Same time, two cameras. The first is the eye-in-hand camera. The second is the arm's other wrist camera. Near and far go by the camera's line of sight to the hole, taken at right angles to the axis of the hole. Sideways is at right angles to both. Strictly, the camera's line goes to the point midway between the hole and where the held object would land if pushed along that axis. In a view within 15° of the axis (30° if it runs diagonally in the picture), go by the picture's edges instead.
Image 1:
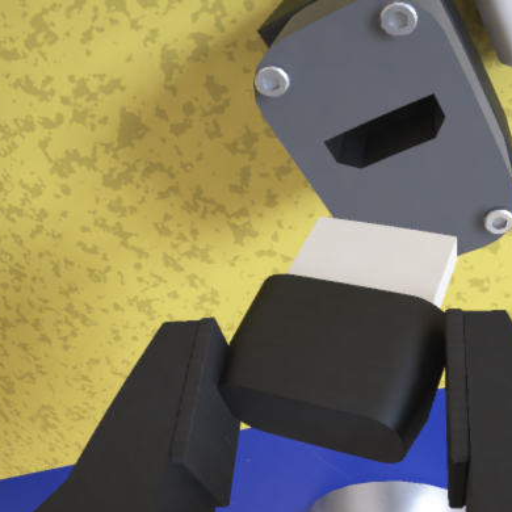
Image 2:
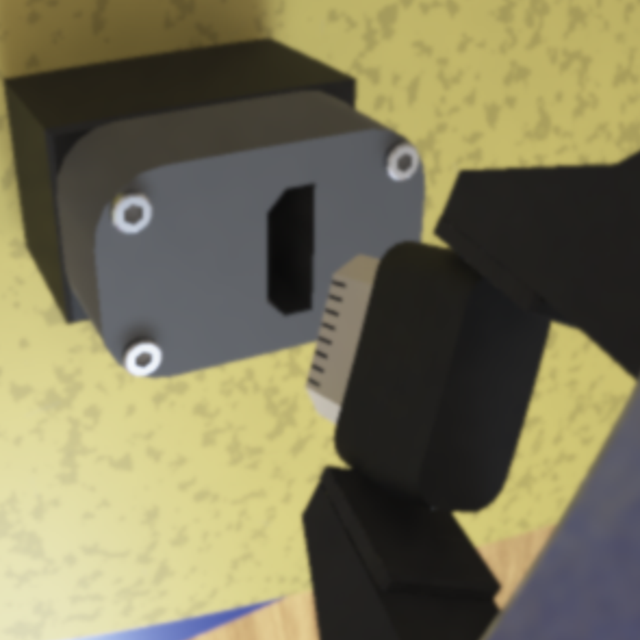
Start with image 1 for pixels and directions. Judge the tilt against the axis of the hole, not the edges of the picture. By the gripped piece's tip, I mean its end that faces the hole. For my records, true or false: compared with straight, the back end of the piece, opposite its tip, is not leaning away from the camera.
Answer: False
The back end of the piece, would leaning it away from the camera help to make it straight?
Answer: No
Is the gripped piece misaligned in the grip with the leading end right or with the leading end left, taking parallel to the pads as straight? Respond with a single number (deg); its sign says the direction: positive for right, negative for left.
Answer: 16
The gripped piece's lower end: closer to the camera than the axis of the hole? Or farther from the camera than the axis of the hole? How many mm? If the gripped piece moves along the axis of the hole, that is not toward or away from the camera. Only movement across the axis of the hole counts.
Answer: 5.0 mm farther
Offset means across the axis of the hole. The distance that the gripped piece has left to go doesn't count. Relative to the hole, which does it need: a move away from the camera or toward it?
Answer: toward
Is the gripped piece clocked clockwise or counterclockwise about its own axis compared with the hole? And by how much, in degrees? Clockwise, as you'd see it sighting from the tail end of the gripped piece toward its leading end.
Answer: 23° clockwise
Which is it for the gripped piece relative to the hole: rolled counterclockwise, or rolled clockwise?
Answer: clockwise
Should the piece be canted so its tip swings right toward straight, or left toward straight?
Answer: Left
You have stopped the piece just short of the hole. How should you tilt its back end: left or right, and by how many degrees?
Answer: Right, 15°
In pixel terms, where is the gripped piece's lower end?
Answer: (388, 242)
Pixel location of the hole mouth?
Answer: (387, 135)
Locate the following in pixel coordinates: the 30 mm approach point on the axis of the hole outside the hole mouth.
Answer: (377, 233)
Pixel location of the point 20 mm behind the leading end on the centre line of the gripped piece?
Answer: (340, 350)
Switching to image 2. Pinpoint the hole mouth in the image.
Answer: (290, 253)
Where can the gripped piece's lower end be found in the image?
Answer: (343, 335)
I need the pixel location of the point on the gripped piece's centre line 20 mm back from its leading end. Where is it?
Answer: (428, 370)
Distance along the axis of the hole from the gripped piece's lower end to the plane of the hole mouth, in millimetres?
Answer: 25.3 mm
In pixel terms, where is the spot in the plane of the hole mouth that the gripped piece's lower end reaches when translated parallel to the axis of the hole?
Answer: (260, 253)
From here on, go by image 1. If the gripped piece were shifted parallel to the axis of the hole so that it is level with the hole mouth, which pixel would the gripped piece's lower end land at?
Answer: (394, 160)
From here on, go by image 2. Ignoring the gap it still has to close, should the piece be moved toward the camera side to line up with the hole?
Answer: No
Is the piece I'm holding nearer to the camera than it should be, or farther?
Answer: It's nearer than it should be.
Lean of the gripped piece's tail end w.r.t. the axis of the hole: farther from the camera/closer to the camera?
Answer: closer
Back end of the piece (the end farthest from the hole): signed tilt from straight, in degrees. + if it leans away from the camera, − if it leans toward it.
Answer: -14°
